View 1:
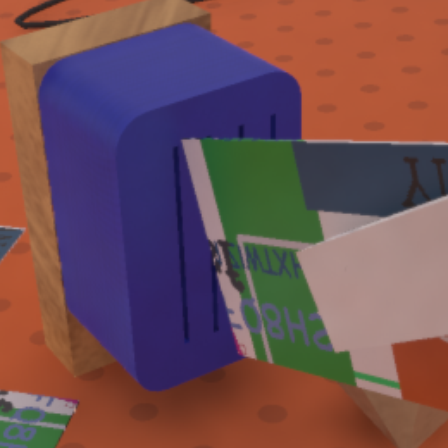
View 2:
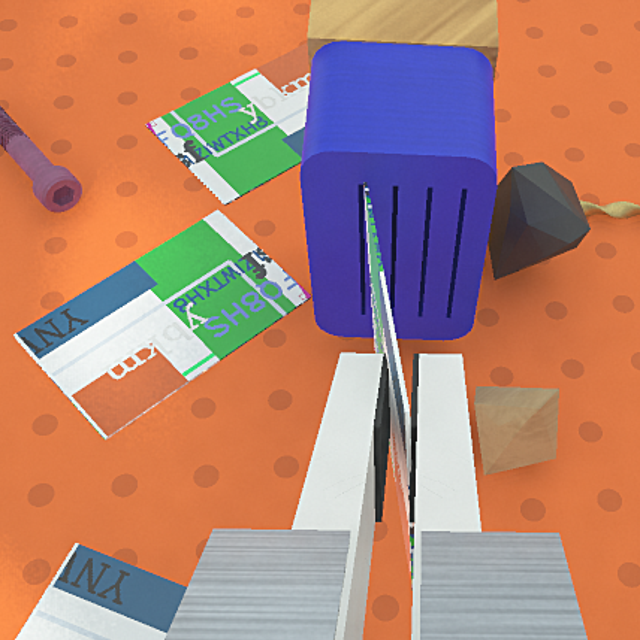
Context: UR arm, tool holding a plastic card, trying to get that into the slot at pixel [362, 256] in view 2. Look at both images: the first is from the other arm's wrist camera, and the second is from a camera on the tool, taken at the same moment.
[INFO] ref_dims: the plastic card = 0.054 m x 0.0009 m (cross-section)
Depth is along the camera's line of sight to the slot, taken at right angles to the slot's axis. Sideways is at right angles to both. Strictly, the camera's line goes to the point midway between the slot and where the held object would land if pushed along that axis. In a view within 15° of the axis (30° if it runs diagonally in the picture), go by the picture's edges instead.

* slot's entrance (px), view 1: [181, 250]
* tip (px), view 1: [212, 250]
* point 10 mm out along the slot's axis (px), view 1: [203, 268]
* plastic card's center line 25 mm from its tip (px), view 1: [282, 261]
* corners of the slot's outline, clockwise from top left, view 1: [173, 151], [178, 149], [189, 339], [184, 340]
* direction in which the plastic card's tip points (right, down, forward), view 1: [-0.51, -0.20, 0.83]
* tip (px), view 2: [371, 274]
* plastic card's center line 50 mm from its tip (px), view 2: [391, 394]
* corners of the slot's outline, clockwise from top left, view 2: [358, 186], [363, 187], [365, 313], [361, 312]
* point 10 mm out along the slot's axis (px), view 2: [360, 284]
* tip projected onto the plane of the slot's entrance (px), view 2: [372, 247]
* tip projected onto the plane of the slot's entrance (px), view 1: [191, 233]
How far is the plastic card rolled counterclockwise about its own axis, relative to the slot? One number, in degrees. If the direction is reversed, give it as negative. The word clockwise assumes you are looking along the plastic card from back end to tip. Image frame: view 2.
3
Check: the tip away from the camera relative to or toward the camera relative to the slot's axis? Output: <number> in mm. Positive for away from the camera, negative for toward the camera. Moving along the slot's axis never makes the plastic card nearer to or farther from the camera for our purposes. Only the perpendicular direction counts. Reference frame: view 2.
-3.8
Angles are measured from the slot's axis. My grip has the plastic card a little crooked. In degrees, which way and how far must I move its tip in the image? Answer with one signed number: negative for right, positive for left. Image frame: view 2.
-7°
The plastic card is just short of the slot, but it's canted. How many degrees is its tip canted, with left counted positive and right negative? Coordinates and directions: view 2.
+7°
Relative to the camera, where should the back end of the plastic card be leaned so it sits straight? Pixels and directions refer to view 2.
Away from the camera
